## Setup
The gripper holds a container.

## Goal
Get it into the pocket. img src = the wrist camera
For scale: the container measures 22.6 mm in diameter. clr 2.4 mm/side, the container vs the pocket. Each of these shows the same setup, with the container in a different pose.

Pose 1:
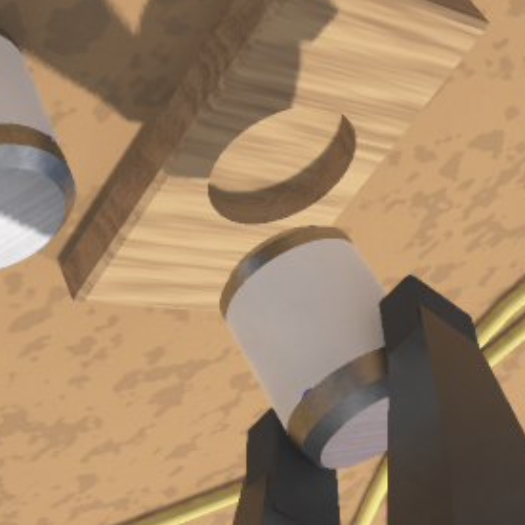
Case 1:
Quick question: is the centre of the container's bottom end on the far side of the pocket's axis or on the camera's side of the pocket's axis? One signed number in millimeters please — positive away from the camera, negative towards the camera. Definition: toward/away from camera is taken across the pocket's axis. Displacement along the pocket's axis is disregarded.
-7
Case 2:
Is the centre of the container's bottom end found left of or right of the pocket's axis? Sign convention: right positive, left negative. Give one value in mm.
-8
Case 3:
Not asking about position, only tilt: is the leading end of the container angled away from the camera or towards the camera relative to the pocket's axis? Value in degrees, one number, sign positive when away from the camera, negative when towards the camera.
-5
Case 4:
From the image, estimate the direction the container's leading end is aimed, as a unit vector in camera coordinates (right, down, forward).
[-0.46, -0.70, 0.55]
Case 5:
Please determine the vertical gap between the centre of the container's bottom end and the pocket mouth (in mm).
21 mm

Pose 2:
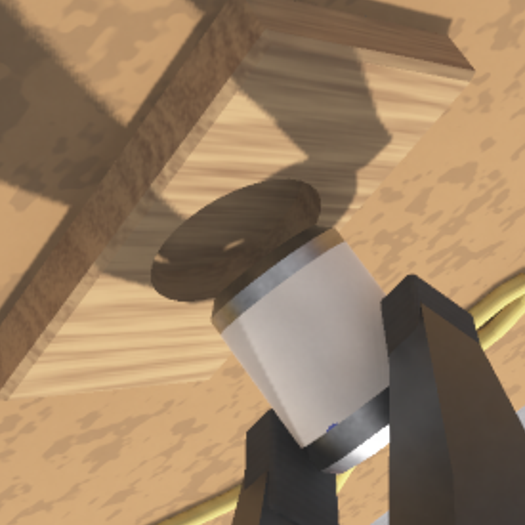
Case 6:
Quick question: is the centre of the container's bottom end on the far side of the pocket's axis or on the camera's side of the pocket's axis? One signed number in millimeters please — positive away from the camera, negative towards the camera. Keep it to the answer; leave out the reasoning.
+3
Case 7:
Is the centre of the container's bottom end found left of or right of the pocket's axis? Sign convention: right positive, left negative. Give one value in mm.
+2
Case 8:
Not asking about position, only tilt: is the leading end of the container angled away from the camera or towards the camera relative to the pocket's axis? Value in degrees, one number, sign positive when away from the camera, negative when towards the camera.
-21
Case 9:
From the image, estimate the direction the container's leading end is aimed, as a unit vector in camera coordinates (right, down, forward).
[-0.59, -0.79, 0.17]
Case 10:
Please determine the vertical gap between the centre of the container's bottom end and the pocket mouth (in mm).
4 mm

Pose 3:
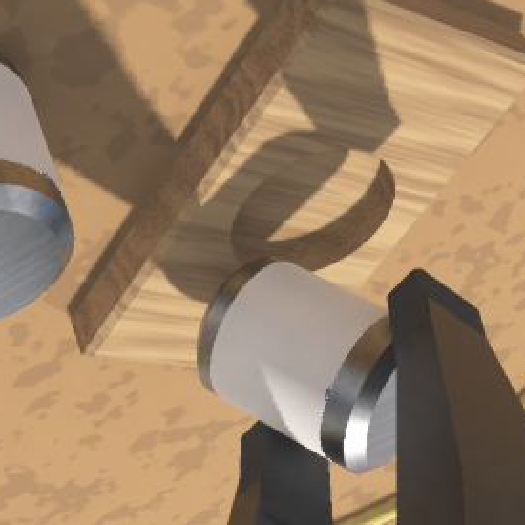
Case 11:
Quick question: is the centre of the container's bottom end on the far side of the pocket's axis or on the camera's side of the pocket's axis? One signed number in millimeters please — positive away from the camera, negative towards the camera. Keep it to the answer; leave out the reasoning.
+5
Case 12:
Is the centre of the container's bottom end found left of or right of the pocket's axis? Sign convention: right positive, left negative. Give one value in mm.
-18
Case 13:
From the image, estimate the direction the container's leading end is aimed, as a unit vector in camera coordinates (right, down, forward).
[-0.79, -0.33, 0.52]
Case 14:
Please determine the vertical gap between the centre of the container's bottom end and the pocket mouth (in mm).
8 mm

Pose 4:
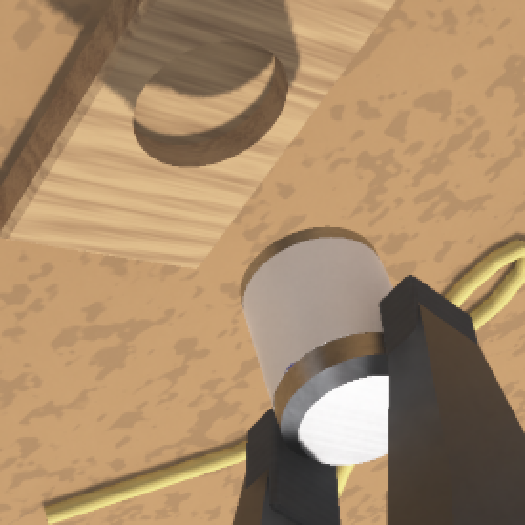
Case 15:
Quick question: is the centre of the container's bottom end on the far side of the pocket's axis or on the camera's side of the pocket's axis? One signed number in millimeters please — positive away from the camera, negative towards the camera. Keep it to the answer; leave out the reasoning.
+11
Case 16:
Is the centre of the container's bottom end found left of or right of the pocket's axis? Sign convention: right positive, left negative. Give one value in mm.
+1
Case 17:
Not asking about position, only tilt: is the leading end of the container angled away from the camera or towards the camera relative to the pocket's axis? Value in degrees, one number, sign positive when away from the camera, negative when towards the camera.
+8
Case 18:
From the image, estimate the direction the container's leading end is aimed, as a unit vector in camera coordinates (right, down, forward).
[-0.24, -0.61, 0.76]
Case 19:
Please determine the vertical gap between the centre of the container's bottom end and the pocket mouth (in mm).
31 mm

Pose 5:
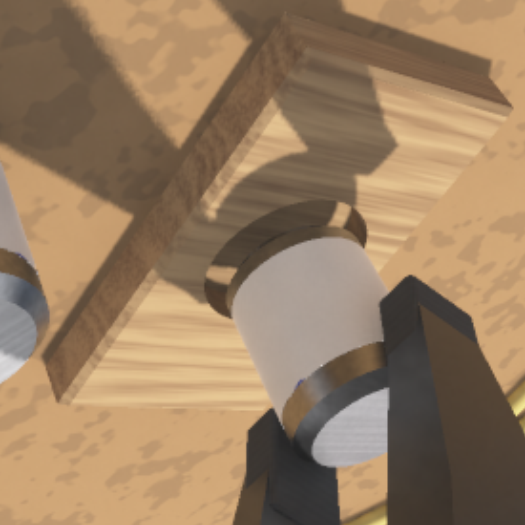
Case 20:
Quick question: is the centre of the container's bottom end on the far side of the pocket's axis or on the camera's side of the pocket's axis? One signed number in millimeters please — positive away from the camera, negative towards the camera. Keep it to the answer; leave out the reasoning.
0
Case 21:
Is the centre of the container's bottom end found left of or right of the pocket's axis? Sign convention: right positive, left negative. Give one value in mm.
0
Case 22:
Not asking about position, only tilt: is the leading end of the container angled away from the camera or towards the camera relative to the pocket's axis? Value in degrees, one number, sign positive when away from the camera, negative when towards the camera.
0
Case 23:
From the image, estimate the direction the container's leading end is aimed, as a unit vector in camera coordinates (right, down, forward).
[-0.38, -0.67, 0.63]
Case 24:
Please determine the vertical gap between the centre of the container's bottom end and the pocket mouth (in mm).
1 mm
